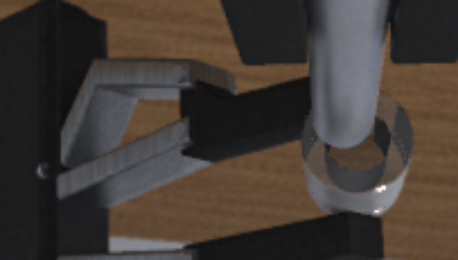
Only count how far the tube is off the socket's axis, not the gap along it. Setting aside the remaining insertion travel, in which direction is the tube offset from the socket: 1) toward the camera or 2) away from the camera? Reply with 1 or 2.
2
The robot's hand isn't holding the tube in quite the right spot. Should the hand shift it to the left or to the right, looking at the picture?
It should shift it to the right.
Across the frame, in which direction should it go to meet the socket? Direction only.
right
